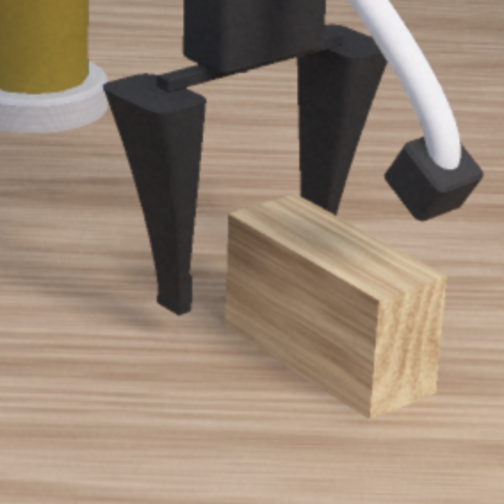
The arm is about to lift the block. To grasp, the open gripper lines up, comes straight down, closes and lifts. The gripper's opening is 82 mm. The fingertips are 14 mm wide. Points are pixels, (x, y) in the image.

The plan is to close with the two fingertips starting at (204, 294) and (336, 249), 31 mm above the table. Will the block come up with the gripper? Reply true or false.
true
